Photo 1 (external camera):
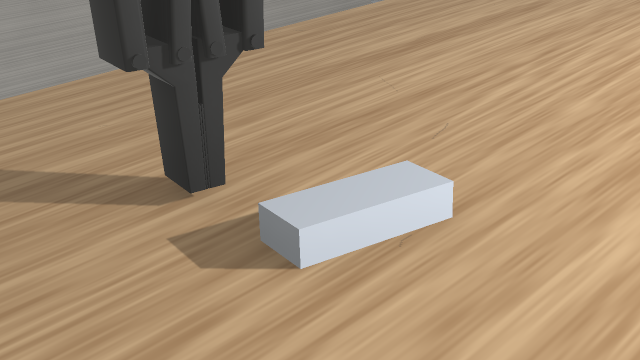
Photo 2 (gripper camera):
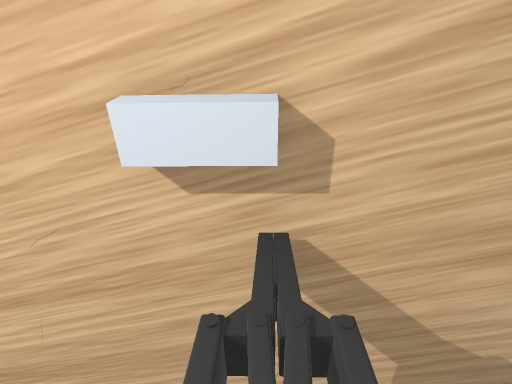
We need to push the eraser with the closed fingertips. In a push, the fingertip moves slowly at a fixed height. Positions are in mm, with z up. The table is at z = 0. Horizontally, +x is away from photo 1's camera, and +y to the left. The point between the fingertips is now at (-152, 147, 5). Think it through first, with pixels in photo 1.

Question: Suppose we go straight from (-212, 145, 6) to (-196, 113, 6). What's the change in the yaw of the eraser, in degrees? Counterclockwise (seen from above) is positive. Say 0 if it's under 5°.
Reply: Center of mass: (358, 210)
Path: (172, 255) to (285, 228)
The line of the push goes through the center of mass.
That leaves almost no lever to turn it.
Answer: 0
